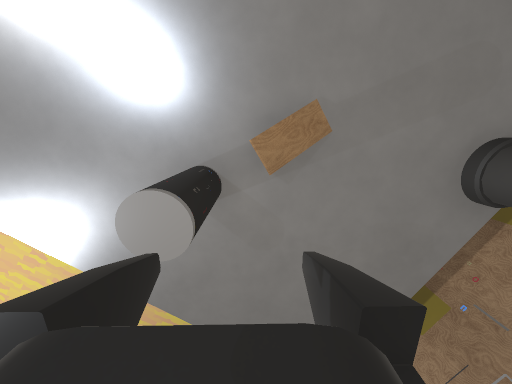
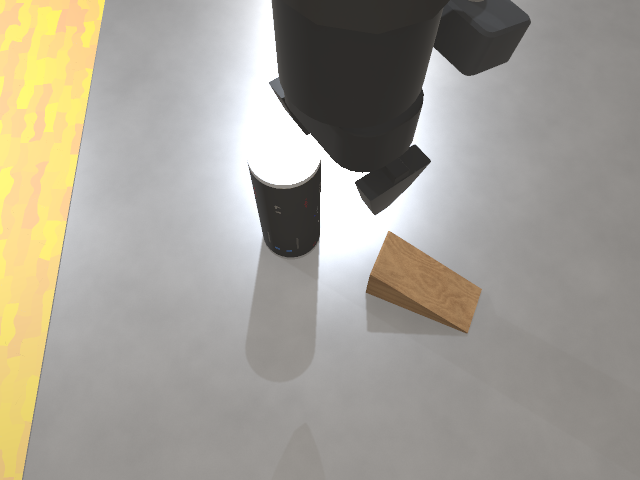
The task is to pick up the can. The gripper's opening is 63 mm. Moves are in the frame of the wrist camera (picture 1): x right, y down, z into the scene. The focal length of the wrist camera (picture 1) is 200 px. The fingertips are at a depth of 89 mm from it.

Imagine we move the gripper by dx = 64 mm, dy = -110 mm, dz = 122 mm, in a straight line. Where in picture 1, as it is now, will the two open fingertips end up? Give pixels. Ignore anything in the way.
[276, 116] and [335, 116]

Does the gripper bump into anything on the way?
No

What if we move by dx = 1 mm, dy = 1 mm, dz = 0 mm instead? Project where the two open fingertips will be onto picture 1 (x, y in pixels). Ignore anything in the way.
[162, 263] and [304, 262]

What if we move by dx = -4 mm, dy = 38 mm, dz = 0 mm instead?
[149, 347] and [292, 345]
